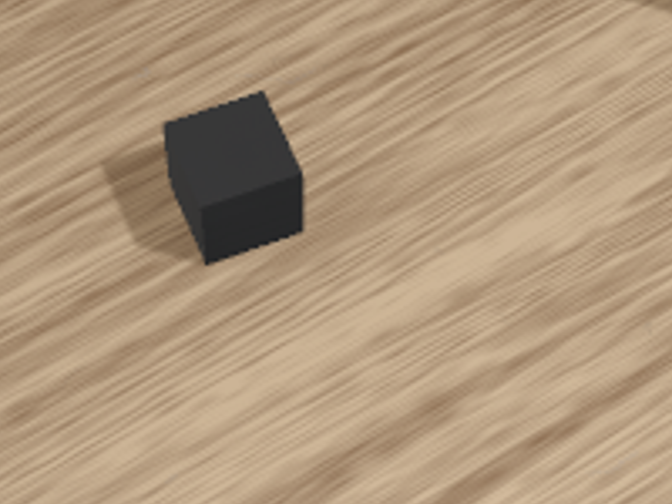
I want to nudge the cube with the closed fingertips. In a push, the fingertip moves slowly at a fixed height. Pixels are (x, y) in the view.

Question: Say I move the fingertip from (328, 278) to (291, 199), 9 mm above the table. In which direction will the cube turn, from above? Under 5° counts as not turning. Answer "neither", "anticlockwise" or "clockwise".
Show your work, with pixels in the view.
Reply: In the view, it goes mostly up.
The center of mass is at (234, 178). Projected to the push's height, it's at (235, 189).
The push's line passes right of the center of mass.
Pushing up, right of the center of mass, turns it counterclockwise.
Answer: anticlockwise
